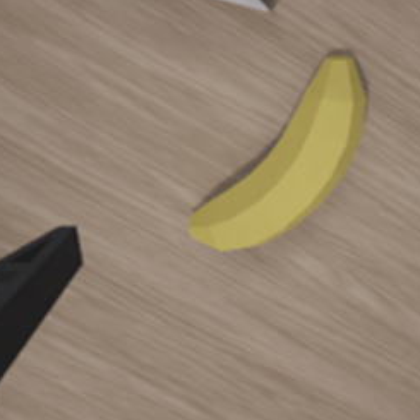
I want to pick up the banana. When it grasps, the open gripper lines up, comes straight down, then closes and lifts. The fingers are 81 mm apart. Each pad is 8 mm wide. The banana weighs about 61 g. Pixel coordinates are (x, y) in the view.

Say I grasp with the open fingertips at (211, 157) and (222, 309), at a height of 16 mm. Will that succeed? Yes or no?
No
